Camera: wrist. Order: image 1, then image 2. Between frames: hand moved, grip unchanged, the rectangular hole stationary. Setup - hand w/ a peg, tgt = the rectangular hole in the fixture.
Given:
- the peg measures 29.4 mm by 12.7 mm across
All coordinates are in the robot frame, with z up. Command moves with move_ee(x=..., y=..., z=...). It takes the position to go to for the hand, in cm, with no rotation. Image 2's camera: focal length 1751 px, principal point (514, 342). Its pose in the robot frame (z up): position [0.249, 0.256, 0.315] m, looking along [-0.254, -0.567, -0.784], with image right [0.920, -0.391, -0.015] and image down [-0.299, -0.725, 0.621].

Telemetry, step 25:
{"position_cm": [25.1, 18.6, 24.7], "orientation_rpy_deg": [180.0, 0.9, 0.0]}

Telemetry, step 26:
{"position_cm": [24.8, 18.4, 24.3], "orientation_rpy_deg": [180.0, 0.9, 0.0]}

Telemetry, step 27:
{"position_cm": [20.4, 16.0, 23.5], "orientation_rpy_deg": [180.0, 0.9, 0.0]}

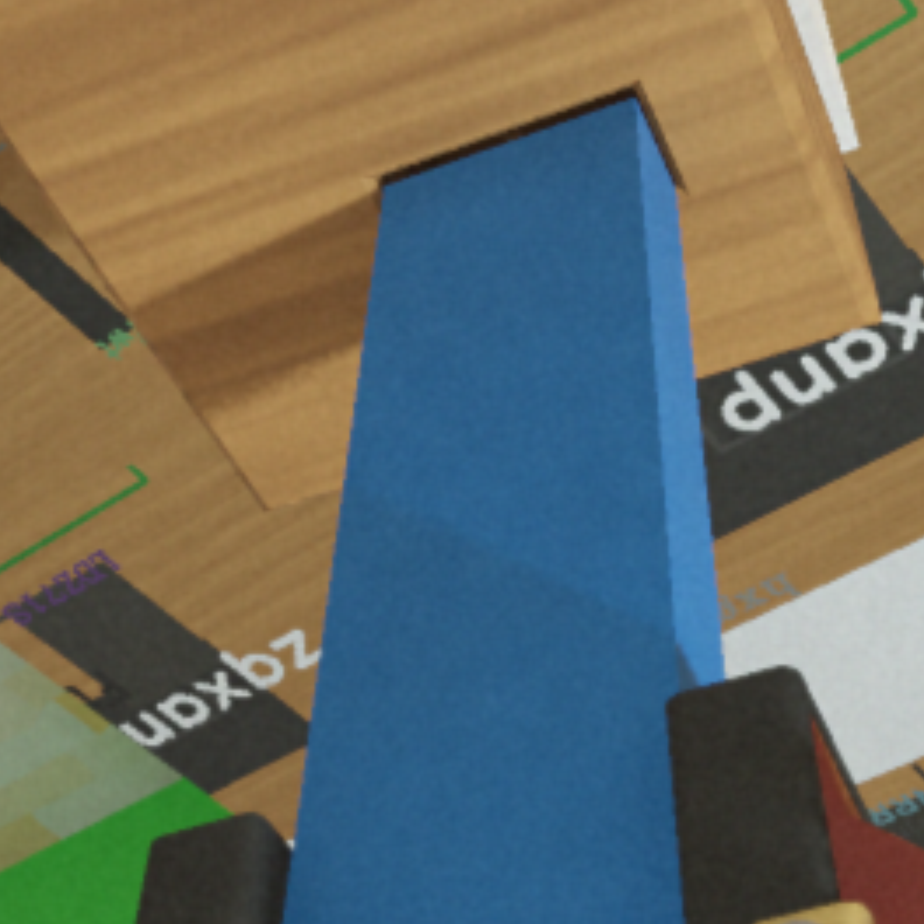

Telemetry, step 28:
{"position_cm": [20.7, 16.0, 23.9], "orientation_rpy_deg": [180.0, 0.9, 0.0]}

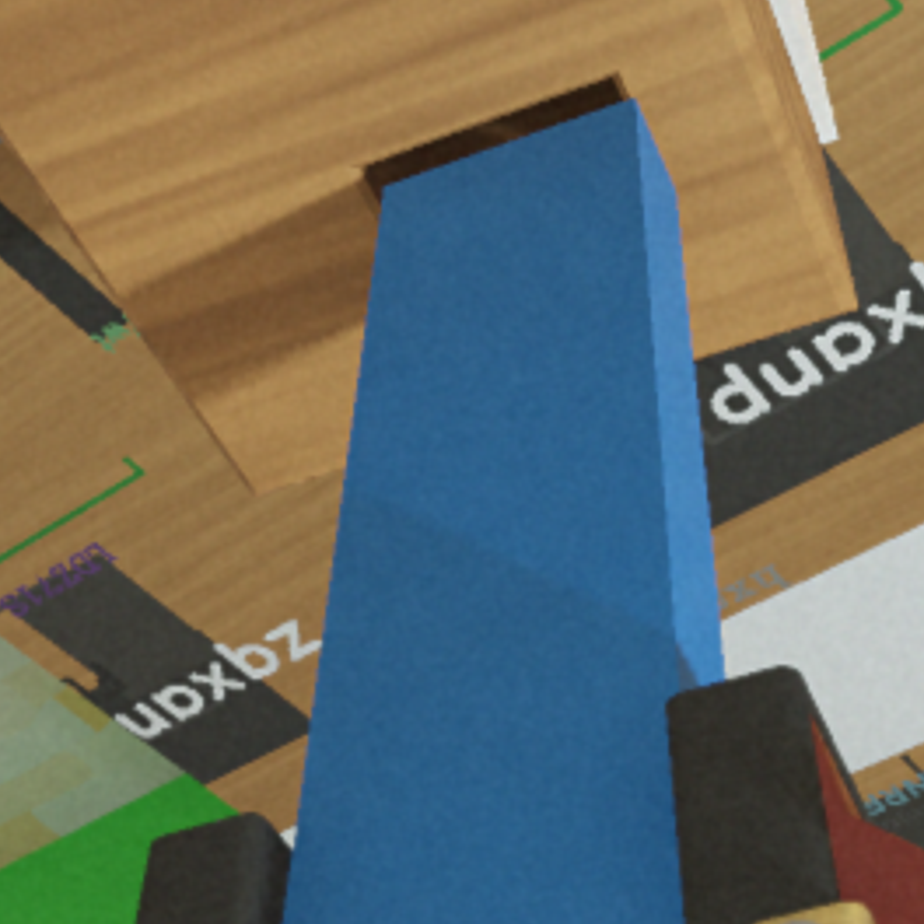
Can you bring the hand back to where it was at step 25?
move_ee(x=25.1, y=18.6, z=24.7)

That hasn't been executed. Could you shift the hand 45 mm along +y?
move_ee(x=20.7, y=20.5, z=23.9)
